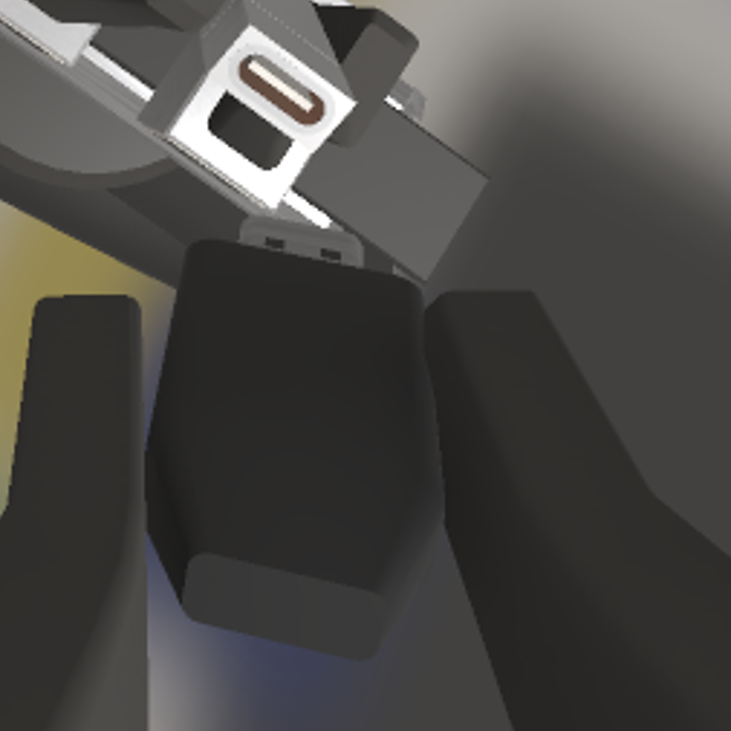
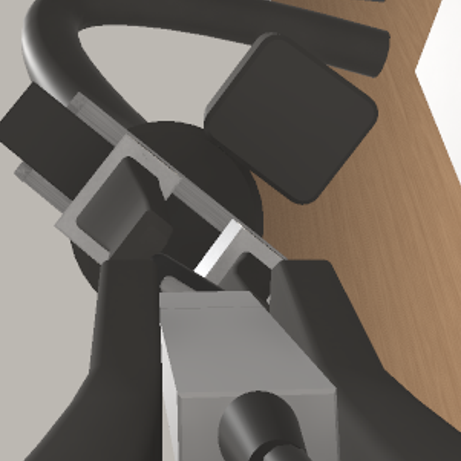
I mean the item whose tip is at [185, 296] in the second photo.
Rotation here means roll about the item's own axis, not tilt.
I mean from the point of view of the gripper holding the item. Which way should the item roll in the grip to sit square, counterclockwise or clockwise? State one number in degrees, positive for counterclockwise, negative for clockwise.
8.3
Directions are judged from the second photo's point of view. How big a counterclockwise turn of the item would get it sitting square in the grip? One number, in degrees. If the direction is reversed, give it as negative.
-8.3
